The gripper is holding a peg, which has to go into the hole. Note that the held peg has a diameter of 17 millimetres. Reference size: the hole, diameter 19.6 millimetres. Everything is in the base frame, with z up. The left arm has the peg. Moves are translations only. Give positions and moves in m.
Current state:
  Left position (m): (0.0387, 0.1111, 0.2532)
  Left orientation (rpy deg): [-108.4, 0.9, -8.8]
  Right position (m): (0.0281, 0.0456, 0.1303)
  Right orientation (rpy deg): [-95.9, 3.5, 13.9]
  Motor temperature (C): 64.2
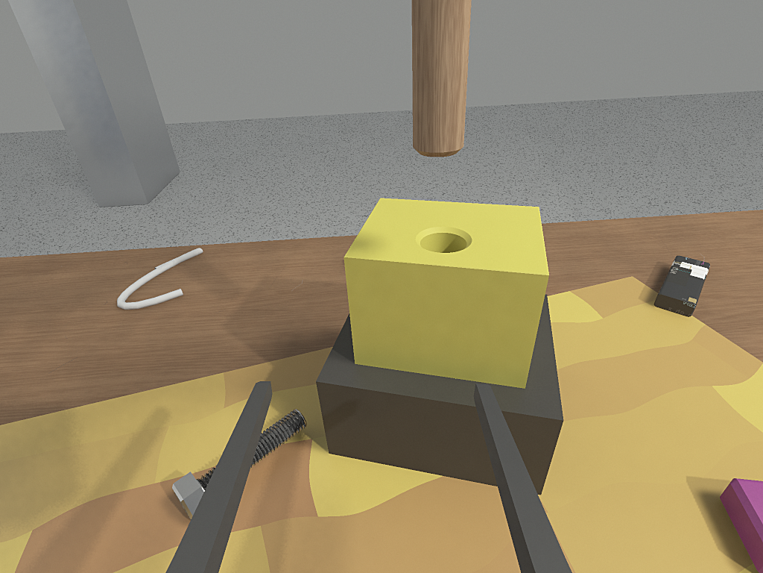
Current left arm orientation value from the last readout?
[-108.4, 0.9, -8.8]
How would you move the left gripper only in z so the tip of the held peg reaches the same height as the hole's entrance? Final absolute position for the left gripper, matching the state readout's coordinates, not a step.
(0.0387, 0.1111, 0.2124)
